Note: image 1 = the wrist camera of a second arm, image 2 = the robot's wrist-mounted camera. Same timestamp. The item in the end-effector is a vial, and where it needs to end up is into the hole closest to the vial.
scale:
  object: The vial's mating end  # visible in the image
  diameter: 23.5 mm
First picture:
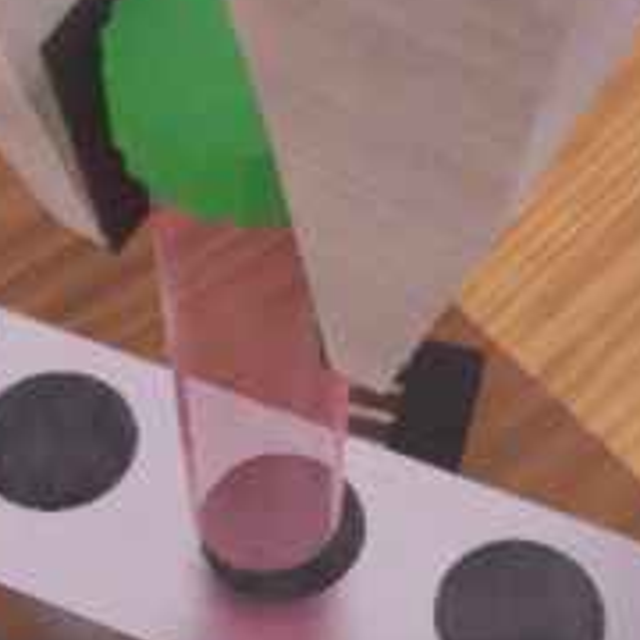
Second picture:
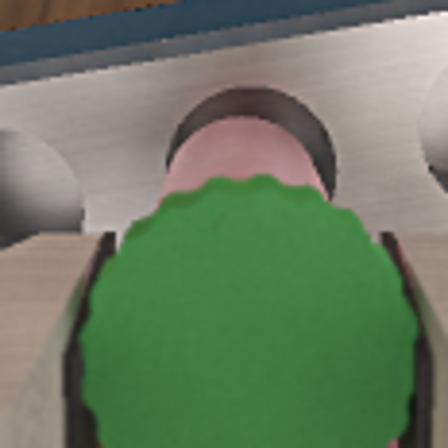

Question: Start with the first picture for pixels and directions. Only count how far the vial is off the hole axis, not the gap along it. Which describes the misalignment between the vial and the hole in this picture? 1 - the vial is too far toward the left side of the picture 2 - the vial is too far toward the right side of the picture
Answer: 1
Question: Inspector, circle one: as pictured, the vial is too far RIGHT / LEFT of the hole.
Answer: Left
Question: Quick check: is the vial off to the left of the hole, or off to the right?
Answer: It's off to the left.
